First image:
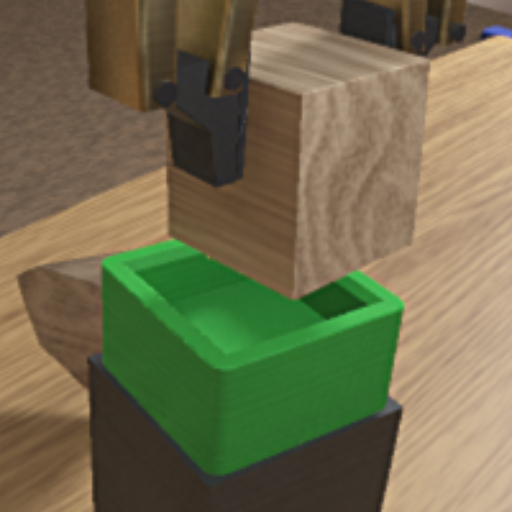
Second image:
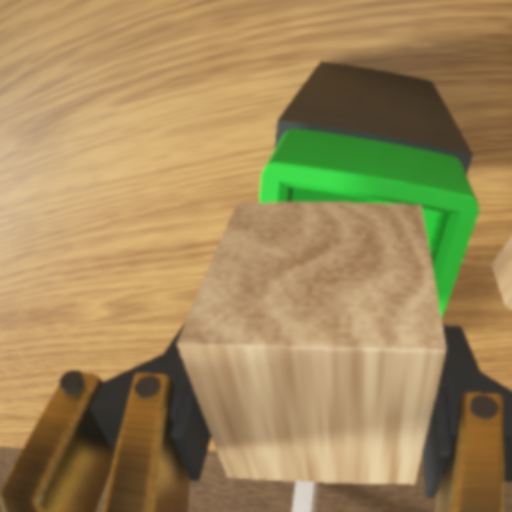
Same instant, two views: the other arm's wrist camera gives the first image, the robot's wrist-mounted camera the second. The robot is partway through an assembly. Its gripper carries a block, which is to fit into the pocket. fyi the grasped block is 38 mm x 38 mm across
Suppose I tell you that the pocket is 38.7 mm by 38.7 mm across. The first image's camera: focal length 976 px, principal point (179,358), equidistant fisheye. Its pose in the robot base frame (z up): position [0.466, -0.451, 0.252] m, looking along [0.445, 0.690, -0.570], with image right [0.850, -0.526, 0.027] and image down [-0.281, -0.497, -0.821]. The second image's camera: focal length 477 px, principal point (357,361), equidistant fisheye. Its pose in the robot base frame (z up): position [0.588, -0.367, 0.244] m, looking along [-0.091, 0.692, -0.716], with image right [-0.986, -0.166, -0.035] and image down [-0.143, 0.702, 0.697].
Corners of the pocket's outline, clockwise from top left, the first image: (132,264), (269,227), (372,298), (227,347)
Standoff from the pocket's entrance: 11.0 mm
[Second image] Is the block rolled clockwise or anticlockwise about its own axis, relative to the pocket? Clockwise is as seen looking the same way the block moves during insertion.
Anticlockwise
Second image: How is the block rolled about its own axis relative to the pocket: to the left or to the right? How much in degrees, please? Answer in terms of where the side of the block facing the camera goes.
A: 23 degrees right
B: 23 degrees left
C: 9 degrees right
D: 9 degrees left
D
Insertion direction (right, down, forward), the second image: [0.04, -0.70, 0.72]
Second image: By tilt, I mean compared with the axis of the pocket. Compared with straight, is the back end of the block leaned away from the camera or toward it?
Away from the camera
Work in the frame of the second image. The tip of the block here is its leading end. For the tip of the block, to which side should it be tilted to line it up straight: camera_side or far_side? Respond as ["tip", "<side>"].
["tip", "far_side"]
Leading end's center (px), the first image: (290,240)
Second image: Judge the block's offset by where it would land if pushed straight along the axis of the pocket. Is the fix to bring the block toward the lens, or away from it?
Away from the lens, 5.2 mm.
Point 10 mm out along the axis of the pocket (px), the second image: (354,293)
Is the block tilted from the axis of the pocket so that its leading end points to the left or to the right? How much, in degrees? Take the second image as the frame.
Left, 1 degree
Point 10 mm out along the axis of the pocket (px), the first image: (253,241)
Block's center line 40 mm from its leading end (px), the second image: (315,417)
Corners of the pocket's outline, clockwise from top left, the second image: (287,189), (450,217), (412,337), (276,317)
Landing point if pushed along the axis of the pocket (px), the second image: (333,250)
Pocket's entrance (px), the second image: (356,270)
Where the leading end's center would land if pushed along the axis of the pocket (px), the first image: (286,283)
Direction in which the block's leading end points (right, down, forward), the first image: [0.01, 0.83, 0.55]
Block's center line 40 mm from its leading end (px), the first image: (297,63)
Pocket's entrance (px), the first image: (250,280)
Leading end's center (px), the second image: (329,275)
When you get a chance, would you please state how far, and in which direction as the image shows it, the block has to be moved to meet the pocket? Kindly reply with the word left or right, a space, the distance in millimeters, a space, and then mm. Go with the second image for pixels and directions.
right 6.2 mm
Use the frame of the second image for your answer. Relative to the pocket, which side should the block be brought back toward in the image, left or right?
Right
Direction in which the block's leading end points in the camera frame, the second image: [0.02, -0.73, 0.68]
